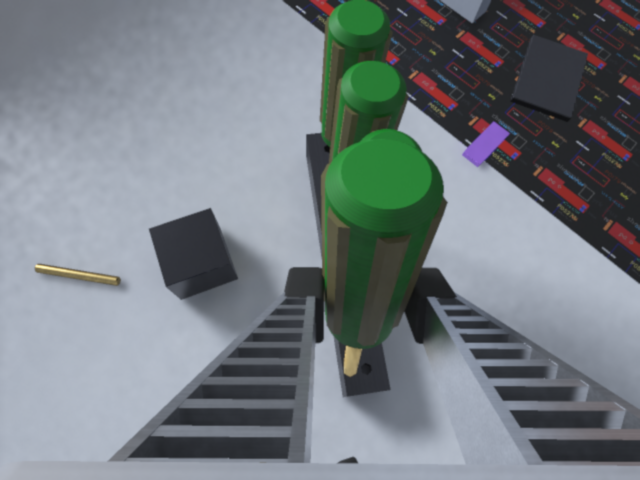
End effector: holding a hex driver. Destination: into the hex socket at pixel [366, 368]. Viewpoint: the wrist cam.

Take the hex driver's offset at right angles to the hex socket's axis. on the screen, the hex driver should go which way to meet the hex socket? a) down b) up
b
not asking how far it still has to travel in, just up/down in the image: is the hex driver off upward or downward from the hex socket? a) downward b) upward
a
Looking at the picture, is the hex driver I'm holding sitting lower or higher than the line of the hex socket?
lower
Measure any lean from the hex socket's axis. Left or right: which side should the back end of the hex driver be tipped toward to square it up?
Right
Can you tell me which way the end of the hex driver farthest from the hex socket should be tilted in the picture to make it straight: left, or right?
Right
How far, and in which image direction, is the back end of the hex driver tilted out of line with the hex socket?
3° to the left
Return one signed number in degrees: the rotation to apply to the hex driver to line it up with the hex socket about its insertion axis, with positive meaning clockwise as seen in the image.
-9
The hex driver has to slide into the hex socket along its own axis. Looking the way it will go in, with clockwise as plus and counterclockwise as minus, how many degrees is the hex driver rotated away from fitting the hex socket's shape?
+9°
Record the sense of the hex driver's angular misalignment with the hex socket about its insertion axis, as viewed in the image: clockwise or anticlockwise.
clockwise
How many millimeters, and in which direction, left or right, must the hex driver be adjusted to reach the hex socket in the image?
14.0 mm, right
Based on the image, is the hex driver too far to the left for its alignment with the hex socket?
Yes
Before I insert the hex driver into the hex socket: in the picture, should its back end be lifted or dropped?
Dropped
